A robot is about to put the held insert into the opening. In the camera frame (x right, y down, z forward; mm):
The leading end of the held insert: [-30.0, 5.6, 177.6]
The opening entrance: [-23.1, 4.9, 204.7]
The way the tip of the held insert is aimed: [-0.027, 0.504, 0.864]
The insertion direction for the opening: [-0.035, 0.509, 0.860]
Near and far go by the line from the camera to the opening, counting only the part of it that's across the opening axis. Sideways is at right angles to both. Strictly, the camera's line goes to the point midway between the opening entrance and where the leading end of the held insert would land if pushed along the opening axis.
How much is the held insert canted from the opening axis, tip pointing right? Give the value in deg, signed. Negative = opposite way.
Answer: 1
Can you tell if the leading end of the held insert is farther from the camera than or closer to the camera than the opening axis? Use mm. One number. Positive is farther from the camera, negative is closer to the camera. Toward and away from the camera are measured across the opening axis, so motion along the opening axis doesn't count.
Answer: -12.4
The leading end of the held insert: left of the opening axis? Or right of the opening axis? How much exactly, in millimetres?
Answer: 10.6 mm left
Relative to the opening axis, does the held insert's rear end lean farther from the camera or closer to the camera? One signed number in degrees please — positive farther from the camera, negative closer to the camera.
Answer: 0
